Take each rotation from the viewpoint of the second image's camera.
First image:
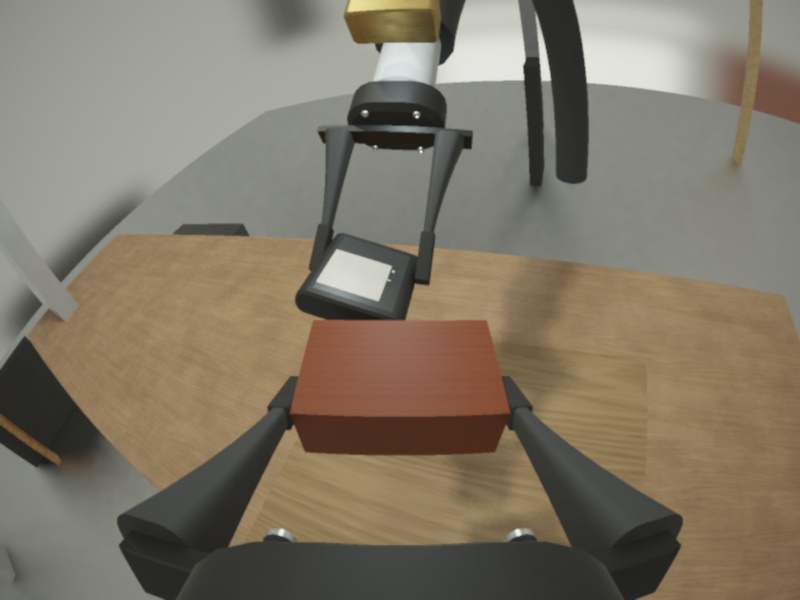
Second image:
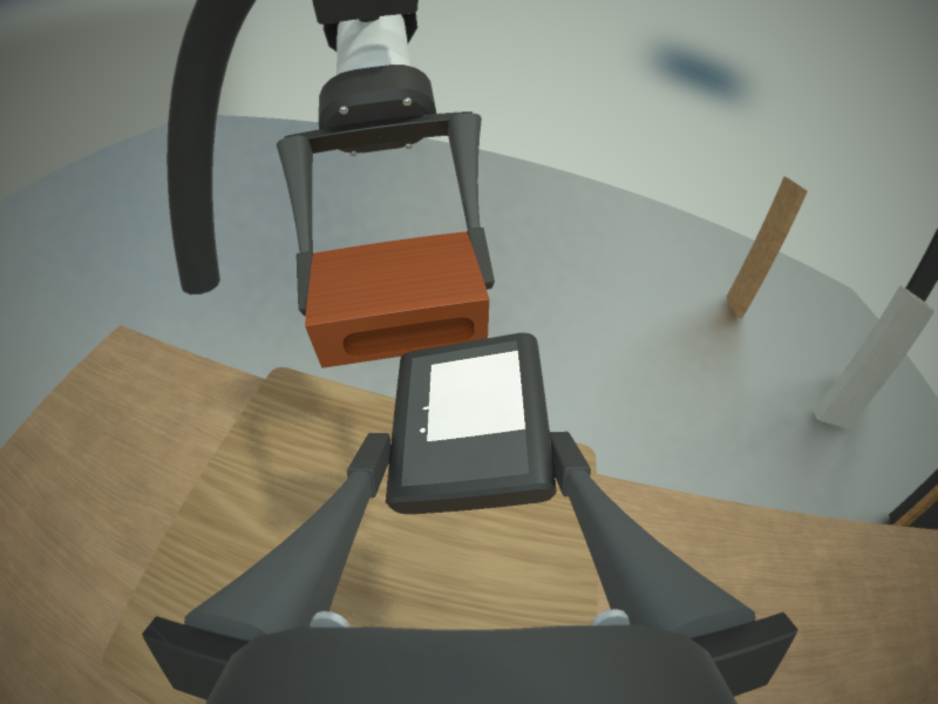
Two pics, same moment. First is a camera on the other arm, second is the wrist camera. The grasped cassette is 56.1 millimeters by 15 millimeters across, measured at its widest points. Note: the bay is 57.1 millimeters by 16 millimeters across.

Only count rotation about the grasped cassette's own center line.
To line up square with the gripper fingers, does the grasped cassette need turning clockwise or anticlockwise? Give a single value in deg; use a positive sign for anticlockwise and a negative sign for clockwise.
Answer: -14.0
